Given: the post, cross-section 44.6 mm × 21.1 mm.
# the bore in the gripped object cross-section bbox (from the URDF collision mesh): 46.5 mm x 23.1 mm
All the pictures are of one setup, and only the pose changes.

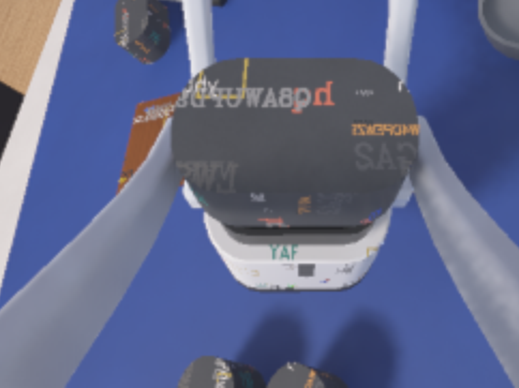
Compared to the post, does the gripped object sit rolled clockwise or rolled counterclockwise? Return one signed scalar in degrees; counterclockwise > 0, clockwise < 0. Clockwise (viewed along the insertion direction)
0
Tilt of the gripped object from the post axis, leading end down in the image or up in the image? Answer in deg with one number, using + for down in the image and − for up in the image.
0
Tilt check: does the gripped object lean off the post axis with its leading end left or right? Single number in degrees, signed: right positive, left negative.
0
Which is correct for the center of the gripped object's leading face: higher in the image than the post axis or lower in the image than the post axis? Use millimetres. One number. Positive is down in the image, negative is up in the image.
0
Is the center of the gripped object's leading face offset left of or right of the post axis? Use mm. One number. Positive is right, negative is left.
0
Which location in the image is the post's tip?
(297, 187)
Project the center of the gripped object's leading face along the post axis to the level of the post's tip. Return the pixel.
(297, 187)

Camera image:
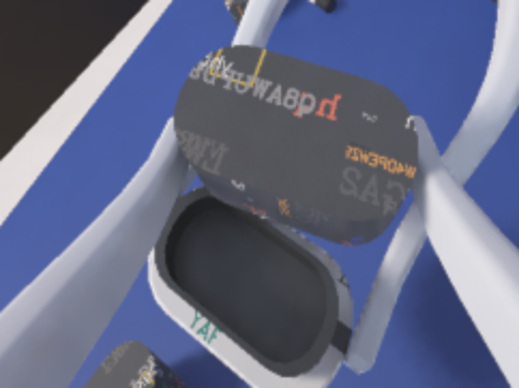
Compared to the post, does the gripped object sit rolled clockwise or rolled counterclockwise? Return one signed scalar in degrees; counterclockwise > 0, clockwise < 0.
13
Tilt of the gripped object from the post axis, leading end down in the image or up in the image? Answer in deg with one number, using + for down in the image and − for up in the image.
-1
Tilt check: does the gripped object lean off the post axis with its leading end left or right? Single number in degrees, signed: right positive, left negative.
1
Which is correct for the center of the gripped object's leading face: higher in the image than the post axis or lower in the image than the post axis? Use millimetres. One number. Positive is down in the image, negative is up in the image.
-20
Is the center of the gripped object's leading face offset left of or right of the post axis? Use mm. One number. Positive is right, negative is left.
12
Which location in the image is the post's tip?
(243, 272)
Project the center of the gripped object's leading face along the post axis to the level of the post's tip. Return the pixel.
(297, 174)

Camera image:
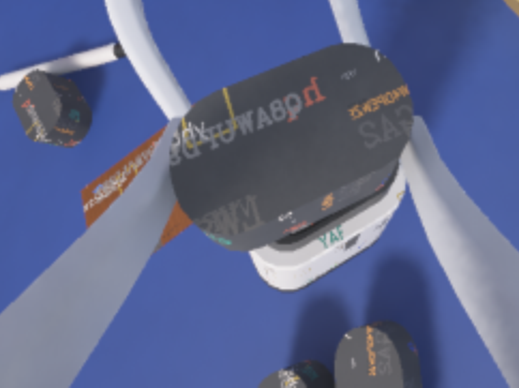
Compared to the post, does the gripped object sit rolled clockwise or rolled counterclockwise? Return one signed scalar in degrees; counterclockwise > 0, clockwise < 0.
-4
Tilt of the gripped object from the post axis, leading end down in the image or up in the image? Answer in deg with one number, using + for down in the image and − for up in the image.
-3
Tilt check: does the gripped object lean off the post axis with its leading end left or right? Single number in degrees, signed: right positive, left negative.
1
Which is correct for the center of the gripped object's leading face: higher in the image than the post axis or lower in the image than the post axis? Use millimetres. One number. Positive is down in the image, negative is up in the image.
4
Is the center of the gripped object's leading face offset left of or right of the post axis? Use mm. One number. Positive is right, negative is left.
-8
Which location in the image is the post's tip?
(325, 175)
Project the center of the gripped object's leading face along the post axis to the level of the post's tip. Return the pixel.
(297, 192)
